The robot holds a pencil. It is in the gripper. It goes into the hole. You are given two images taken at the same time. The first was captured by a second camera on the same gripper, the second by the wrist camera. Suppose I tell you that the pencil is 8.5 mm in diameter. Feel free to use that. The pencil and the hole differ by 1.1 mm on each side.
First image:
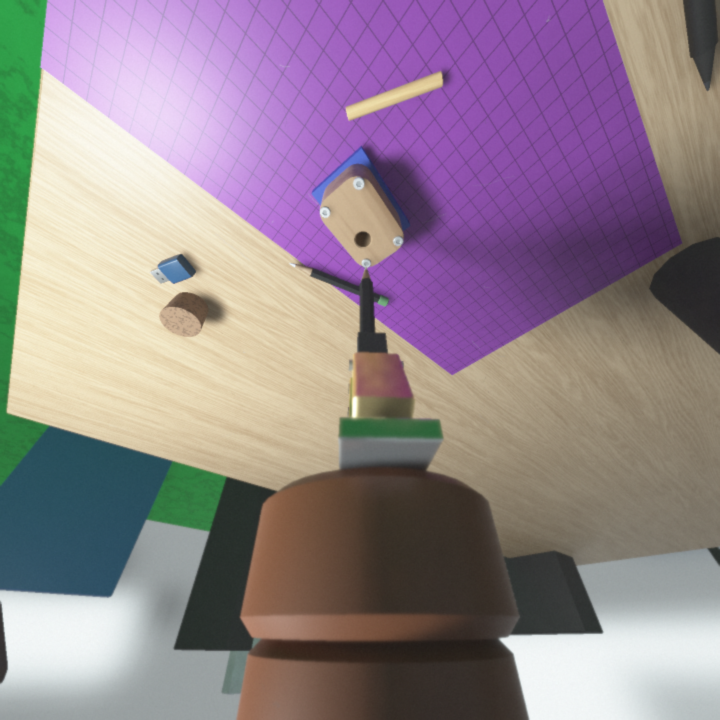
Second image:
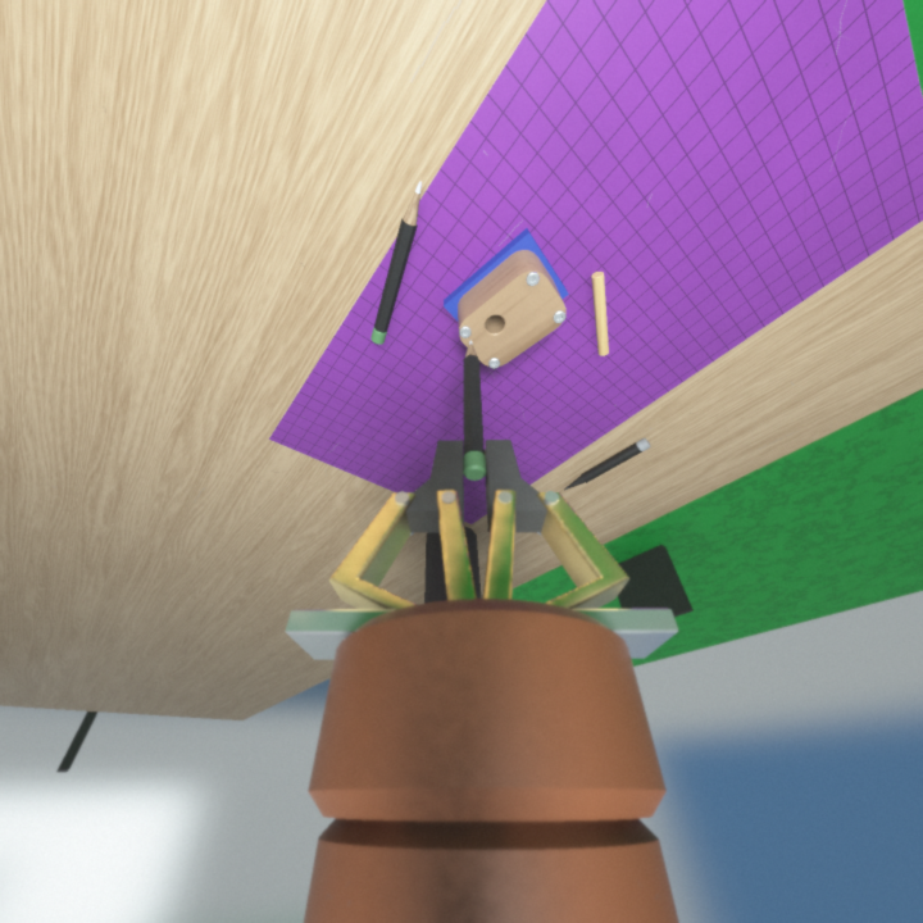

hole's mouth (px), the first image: (363, 239)
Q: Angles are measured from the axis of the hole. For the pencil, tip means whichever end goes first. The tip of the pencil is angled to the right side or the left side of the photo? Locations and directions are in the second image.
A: It is angled to the right side.
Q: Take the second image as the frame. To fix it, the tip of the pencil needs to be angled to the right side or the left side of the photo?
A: It needs to be angled to the left side.
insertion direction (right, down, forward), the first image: [0.00, -0.72, 0.69]
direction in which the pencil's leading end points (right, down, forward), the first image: [0.00, -0.75, 0.66]
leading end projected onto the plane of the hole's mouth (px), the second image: (469, 330)
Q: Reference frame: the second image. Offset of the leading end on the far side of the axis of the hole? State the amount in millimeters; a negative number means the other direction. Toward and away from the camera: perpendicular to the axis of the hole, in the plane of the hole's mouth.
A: 0
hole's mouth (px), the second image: (495, 325)
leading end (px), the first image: (365, 267)
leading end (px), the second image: (470, 341)
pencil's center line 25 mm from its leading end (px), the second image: (471, 369)
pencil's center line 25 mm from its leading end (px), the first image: (366, 289)
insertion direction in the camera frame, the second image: [-0.04, -0.75, 0.66]
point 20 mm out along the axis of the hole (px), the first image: (363, 254)
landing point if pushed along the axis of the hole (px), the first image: (365, 259)
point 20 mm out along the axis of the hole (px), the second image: (498, 345)
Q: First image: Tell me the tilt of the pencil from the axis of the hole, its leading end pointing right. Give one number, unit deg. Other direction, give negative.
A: 0
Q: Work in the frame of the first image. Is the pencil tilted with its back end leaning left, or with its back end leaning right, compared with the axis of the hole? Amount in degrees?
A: 0°
